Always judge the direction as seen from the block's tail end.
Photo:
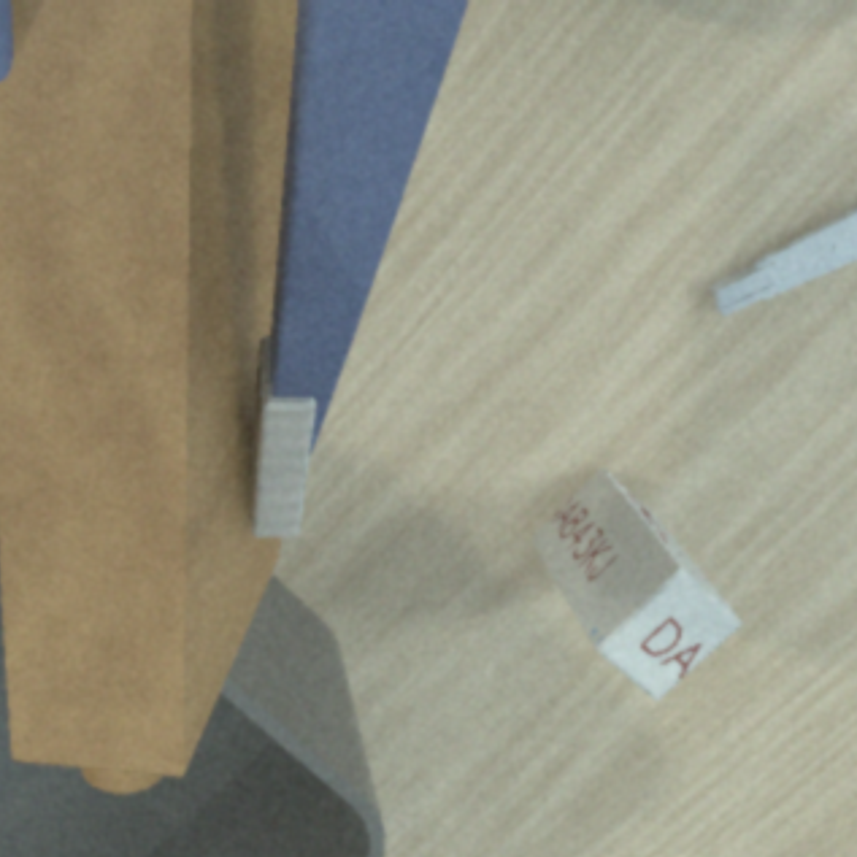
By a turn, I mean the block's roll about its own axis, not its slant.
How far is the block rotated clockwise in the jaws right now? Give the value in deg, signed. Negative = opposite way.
12
